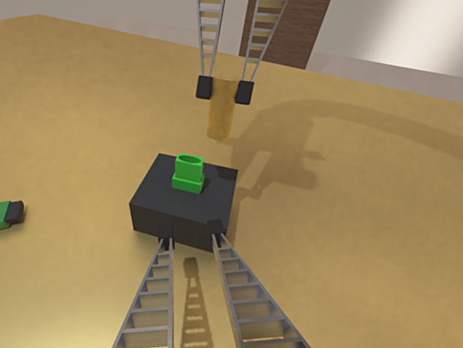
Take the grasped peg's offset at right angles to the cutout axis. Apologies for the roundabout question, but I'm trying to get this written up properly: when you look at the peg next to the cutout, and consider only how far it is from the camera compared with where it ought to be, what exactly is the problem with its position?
It's too far from the camera
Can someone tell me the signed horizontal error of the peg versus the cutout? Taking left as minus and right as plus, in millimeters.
+21 mm
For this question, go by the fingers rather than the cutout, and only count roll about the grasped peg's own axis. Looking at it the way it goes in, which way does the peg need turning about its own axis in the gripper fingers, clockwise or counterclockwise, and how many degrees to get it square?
9° counterclockwise
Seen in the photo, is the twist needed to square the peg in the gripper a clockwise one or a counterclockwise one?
It's a counterclockwise twist.
